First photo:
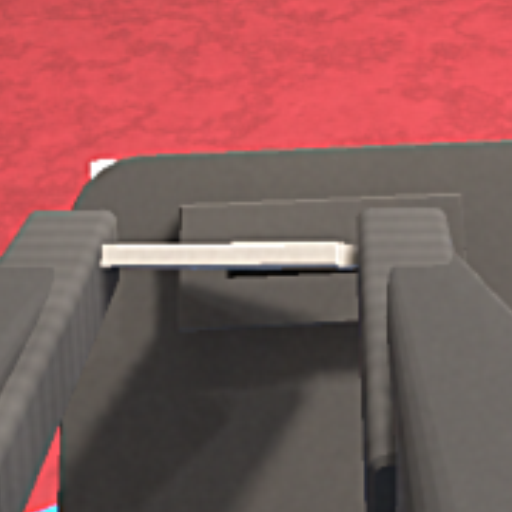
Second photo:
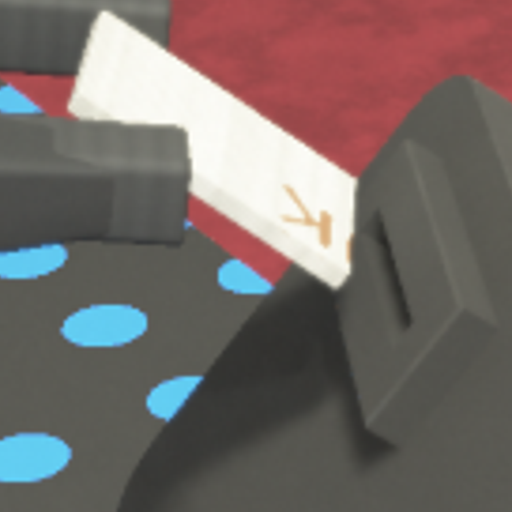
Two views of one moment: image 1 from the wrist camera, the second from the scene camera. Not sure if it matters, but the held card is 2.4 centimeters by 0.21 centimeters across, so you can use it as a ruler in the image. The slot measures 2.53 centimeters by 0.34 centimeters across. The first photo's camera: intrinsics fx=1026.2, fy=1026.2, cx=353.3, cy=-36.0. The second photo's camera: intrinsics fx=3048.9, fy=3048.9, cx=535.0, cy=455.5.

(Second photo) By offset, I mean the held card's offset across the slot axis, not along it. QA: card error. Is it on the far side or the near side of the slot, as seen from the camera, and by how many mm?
Far side, 4 mm
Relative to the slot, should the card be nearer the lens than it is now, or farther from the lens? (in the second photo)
Nearer
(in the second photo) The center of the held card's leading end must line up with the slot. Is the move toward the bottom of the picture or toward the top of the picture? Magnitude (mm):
Down, 2 mm
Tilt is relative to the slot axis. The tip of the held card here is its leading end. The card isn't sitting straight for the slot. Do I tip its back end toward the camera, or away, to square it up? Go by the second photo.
Toward
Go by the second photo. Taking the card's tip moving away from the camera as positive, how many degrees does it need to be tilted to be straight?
9°
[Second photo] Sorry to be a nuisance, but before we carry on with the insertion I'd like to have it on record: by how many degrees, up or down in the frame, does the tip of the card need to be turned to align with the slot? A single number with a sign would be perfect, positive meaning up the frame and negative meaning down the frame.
+3°
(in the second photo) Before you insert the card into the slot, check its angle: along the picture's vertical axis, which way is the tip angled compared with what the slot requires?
Down
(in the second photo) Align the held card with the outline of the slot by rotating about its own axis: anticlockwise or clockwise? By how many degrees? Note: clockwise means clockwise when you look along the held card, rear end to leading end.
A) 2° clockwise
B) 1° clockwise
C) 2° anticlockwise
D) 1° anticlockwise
C
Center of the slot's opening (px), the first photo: (322, 260)
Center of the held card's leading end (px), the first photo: (285, 260)
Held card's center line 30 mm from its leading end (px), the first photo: (221, 255)
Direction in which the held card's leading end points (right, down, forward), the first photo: [0.15, 0.29, 0.95]
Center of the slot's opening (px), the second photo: (385, 275)
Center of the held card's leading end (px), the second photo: (347, 233)
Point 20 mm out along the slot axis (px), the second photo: (224, 179)
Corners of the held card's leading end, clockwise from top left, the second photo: (356, 180), (350, 274), (337, 289), (344, 195)
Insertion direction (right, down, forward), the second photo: [0.78, 0.45, 0.44]
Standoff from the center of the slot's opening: 4 mm
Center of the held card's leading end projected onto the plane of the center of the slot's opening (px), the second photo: (380, 253)
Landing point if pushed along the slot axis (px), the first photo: (287, 260)
